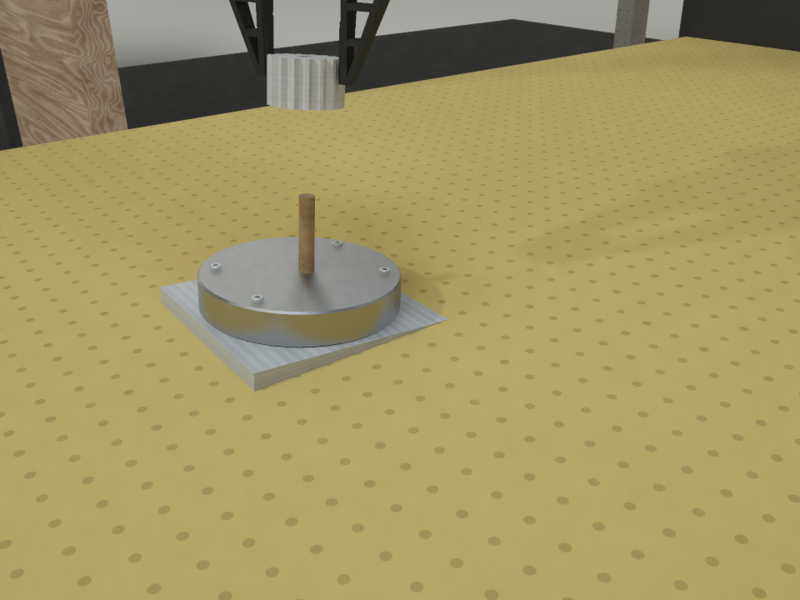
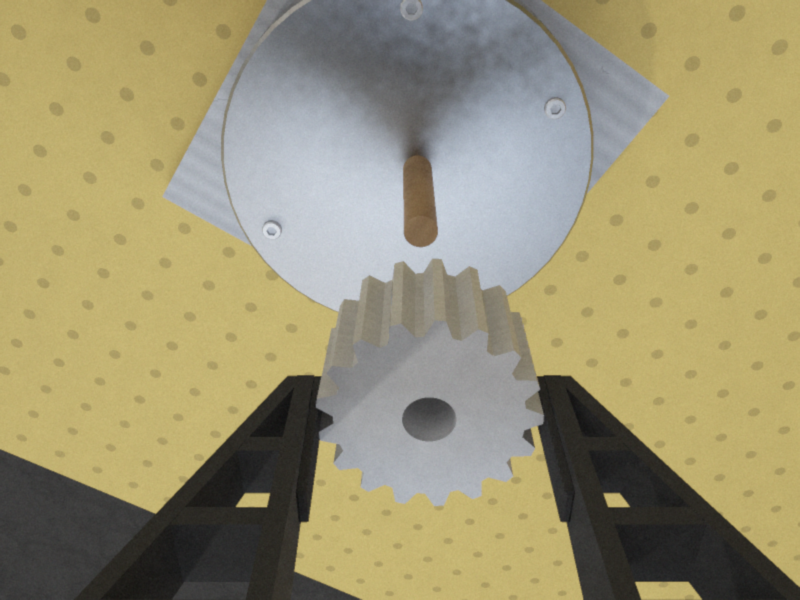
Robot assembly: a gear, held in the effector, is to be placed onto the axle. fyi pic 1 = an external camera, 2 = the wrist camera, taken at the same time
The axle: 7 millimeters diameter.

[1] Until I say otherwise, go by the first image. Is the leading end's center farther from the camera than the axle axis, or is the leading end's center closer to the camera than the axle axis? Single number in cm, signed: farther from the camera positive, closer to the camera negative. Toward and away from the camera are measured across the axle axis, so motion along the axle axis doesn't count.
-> -0.17
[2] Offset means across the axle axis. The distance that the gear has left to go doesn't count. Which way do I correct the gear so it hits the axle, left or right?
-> right
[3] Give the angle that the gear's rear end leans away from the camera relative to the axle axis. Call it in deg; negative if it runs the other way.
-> 4
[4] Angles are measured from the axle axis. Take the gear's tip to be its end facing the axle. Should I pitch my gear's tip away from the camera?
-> Yes.
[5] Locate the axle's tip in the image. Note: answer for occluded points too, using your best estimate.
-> (306, 195)
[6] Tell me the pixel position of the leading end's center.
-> (306, 105)
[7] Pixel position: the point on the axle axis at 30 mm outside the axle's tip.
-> (307, 125)
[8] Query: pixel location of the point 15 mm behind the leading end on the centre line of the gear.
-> (306, 67)
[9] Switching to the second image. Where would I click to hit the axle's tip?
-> (420, 231)
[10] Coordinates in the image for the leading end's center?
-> (427, 347)
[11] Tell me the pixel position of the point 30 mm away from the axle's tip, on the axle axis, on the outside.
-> (425, 310)
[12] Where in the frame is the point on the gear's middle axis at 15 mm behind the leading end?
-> (428, 402)
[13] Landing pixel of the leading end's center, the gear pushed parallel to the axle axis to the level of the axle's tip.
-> (421, 239)
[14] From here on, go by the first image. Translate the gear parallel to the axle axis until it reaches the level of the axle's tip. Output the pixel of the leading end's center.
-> (305, 196)
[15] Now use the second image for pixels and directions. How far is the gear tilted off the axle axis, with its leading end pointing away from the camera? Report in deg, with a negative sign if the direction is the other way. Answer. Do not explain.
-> 3
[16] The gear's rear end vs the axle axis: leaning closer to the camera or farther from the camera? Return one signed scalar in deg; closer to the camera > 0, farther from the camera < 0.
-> 3
